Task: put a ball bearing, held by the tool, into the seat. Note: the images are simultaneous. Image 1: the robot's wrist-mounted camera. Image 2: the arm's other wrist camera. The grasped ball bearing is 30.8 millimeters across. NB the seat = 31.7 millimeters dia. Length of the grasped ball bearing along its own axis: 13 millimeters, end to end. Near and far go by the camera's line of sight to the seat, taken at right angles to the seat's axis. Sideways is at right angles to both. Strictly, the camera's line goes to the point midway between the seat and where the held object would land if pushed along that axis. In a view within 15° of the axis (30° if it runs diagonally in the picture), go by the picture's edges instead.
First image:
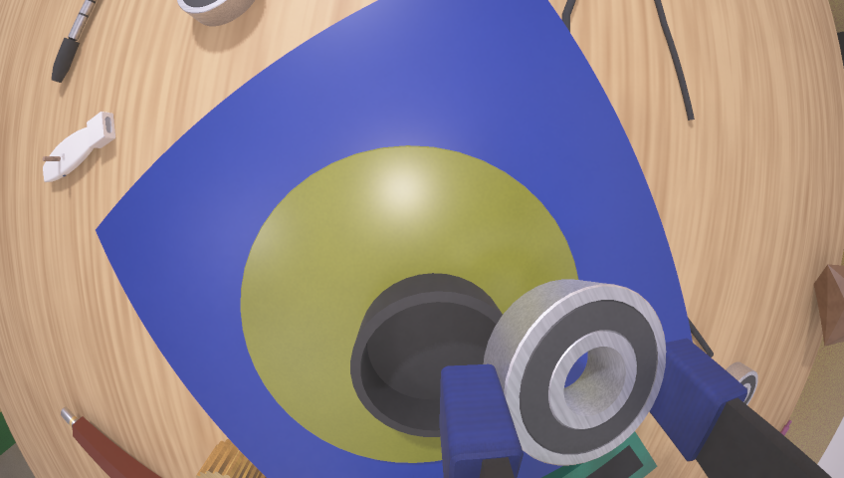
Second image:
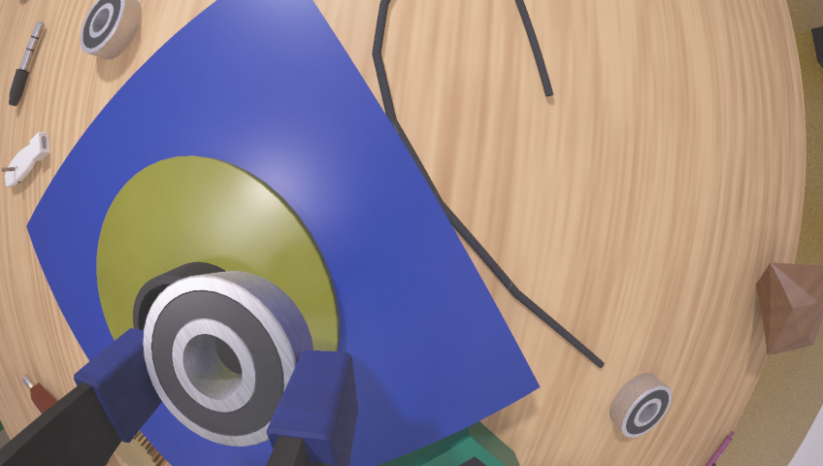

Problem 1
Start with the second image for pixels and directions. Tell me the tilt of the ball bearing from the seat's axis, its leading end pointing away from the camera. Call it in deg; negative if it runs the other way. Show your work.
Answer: If it were straight, the ball bearing would be seen about 39° from end-on
It's seen about 30° from end-on
Its back end leans 39 - 30 = 9° nearer to the camera, so its leading end points further from the camera
So: 9
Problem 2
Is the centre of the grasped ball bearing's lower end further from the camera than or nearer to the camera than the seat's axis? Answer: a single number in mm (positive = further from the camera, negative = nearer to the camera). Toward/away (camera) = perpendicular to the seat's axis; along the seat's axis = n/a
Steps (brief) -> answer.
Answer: The second image: leading end at (240, 347), seat at (183, 344)
The first image: leading end at (561, 360), seat at (437, 373)
Let g be the gap along the axis, d the offset away from the second image's camera, and s the offset downward in the second image
s ≈ 9.2 mm
In the second image it looks -8.8 mm out along the axis: 0.72 g + 0.7 d - 0.05 s = -8.8
In the first image it looks 23.2 mm across the axis (right is positive): -0.86 d + 0.51 s = 23.2
Solving: g = 9.3 mm, d = -21.5 mm
So: -21.5
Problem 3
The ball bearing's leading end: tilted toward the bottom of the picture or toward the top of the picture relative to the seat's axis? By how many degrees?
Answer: Down, 7 degrees
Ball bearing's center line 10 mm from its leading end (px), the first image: (588, 377)
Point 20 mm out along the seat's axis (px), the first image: (446, 436)
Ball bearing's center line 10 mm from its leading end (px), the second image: (218, 363)
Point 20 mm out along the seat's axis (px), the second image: (136, 384)
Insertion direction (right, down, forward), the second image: [-0.03, -0.16, 0.99]
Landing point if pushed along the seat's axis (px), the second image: (257, 328)
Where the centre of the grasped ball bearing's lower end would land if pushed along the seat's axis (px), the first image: (544, 340)
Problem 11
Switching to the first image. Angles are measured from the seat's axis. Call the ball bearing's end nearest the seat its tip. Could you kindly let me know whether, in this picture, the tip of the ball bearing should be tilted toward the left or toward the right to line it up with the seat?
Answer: The tip should be tilted toward the right.
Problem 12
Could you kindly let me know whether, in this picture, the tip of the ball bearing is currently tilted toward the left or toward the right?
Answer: The tip is tilted toward the left.
